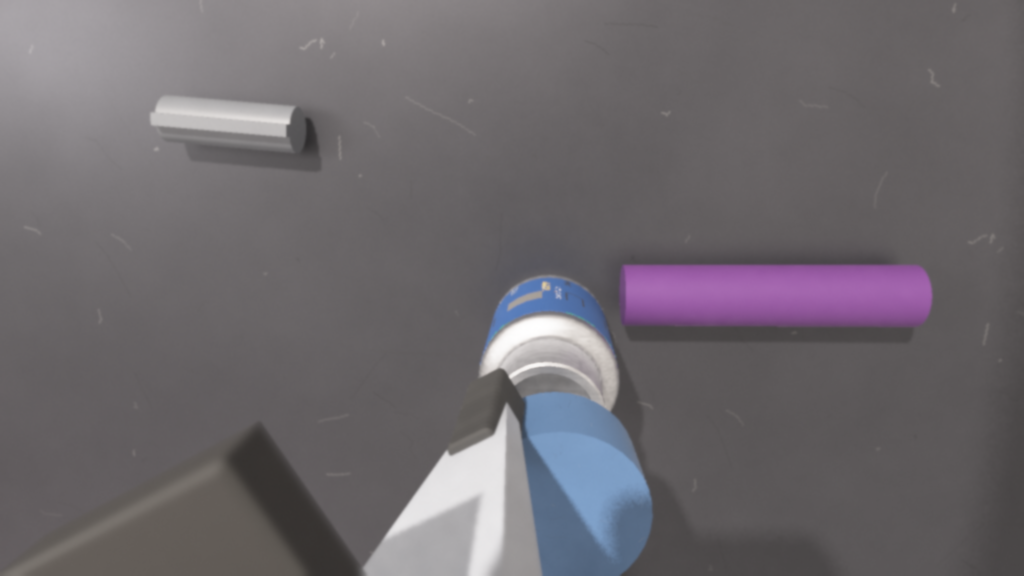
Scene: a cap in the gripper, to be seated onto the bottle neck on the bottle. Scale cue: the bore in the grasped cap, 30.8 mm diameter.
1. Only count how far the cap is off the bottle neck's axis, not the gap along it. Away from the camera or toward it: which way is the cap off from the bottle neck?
toward
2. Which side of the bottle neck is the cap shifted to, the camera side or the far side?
The camera side, 0.7 mm.
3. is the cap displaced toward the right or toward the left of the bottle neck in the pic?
toward the right
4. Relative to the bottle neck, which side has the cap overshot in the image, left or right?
Right
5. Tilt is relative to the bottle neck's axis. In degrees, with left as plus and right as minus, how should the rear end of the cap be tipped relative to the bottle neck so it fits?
+3°
